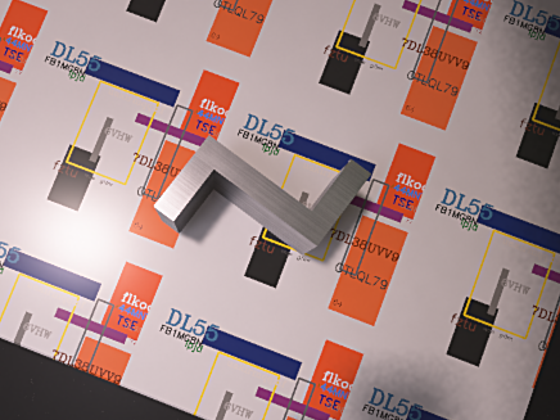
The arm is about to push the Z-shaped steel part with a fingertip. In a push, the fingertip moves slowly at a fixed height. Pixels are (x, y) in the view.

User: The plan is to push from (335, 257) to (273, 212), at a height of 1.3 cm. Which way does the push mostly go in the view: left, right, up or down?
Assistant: left

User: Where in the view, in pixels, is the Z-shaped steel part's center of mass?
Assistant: (258, 199)

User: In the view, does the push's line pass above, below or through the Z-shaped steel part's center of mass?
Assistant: Through it

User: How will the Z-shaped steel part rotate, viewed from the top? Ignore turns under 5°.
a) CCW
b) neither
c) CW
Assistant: b
